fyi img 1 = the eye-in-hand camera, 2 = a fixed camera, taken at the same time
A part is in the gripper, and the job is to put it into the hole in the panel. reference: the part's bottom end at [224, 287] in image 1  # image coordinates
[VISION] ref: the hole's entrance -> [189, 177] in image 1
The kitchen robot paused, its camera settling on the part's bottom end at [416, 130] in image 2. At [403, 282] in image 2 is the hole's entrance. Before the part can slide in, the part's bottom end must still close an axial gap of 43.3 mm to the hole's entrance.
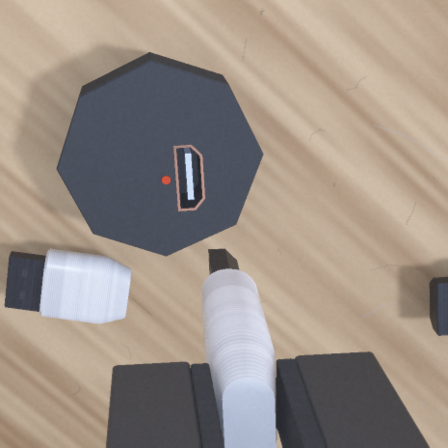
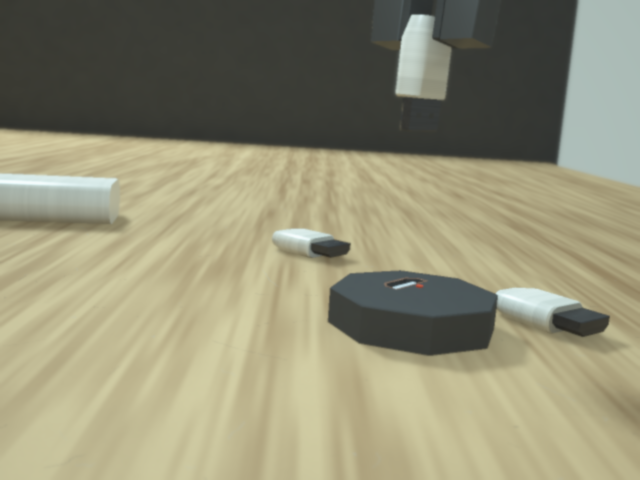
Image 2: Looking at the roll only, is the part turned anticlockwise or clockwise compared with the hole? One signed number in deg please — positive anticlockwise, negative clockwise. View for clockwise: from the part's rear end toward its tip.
0

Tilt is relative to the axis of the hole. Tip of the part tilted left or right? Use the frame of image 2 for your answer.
Left

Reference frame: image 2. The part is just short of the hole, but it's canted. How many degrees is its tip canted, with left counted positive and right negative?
+2°

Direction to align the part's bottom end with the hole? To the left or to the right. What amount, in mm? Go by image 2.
right, 0.2 mm

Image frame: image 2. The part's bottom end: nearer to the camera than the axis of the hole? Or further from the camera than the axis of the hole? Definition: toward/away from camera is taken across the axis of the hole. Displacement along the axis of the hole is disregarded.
further

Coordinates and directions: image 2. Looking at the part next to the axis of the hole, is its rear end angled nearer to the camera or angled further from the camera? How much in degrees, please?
nearer, 1 degree

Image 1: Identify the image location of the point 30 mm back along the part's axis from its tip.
[249, 423]

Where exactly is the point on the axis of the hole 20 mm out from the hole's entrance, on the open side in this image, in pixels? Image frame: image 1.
[198, 215]

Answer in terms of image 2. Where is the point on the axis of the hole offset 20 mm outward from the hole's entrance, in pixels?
[409, 214]

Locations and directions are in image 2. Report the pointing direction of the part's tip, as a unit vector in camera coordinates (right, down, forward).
[-0.09, 0.97, 0.22]

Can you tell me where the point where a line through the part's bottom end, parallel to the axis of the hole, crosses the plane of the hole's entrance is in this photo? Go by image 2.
[403, 280]

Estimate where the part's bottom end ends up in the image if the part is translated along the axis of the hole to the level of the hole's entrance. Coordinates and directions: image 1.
[197, 185]

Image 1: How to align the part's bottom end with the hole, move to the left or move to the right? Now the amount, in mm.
left, 1.2 mm
